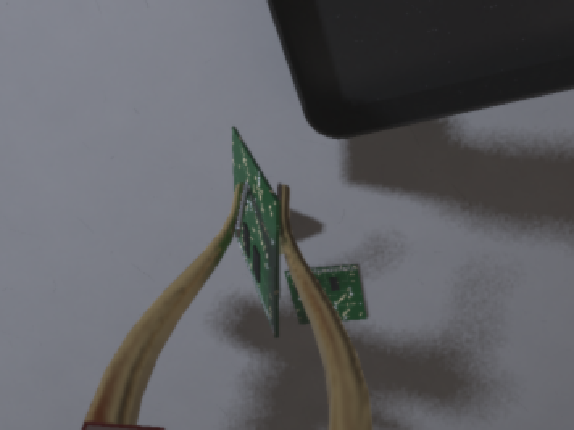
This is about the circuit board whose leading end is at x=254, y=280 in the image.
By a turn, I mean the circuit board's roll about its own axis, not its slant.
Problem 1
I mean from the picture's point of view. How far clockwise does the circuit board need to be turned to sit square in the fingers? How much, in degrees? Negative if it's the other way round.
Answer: 25
